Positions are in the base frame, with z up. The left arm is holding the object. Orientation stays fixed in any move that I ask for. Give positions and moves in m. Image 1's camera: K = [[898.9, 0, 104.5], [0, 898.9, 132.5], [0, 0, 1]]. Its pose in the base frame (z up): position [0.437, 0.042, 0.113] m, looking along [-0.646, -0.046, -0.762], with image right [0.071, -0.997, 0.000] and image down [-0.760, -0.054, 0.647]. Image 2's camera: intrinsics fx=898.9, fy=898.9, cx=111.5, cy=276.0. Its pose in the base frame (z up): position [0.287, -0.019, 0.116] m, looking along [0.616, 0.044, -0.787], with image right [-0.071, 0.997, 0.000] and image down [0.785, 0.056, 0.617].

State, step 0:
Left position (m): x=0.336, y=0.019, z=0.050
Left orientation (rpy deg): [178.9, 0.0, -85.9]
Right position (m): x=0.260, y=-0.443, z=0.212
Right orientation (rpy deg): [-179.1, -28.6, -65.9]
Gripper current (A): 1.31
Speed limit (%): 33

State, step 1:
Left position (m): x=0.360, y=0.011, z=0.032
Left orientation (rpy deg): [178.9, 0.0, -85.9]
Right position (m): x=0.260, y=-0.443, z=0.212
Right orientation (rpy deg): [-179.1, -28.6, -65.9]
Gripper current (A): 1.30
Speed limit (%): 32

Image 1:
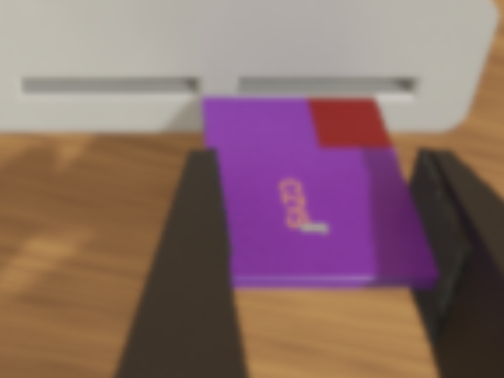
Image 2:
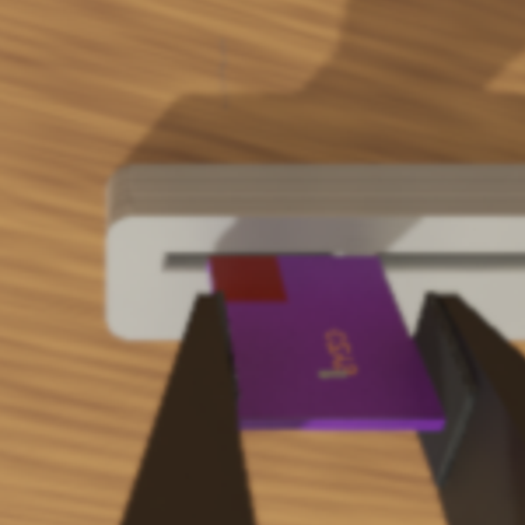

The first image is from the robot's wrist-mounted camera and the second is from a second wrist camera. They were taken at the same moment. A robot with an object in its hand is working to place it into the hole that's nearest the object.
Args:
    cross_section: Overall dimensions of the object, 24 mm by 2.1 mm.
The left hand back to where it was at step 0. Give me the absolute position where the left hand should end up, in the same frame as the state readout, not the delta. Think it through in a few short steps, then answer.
Now at x=0.360, y=0.011, z=0.032
Move by x=-0.024, y=0.008, z=0.018
x: 0.360 - 0.024 = 0.336
y: 0.011 + 0.008 = 0.019
z: 0.032 + 0.018 = 0.050
Answer: x=0.336, y=0.019, z=0.050
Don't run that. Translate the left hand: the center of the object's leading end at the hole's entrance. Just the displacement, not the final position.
x=0.002, y=-0.005, z=-0.001
